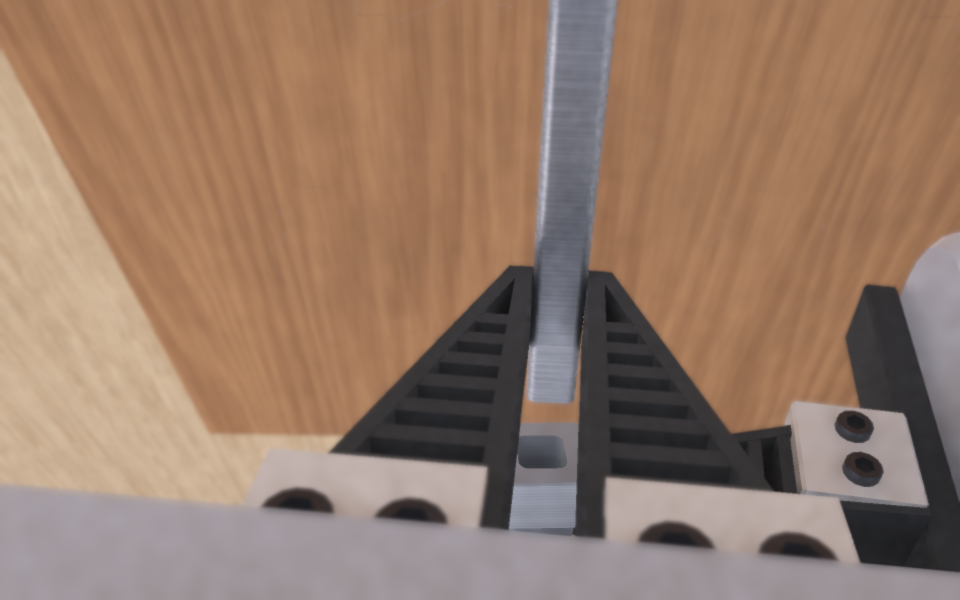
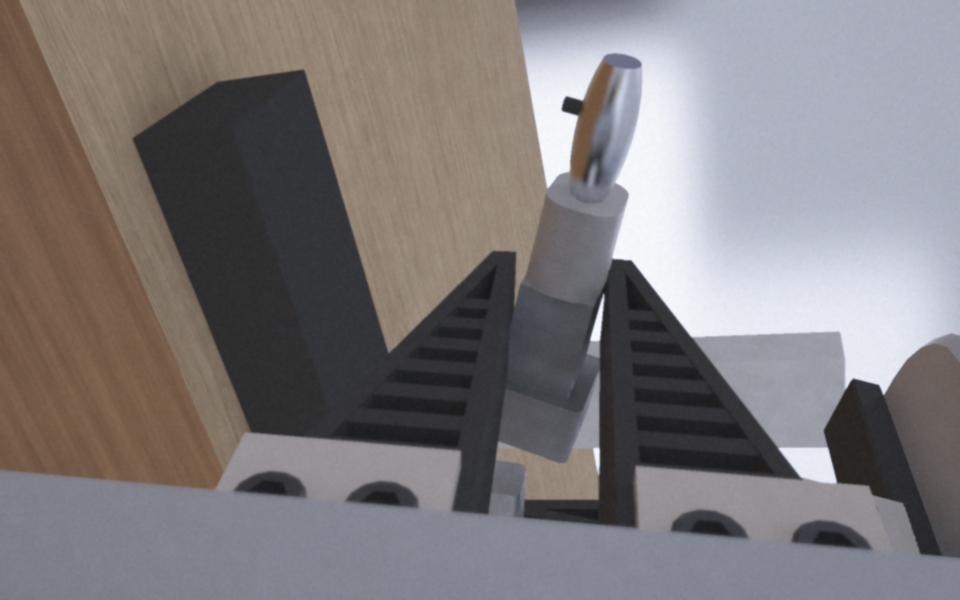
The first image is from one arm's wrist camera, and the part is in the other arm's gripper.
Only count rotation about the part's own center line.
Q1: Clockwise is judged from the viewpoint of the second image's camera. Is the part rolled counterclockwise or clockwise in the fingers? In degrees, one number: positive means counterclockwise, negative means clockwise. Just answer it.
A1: -12
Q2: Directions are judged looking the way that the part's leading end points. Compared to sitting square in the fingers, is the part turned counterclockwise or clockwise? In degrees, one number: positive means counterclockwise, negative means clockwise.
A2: -12
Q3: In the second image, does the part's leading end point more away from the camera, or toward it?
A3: Away
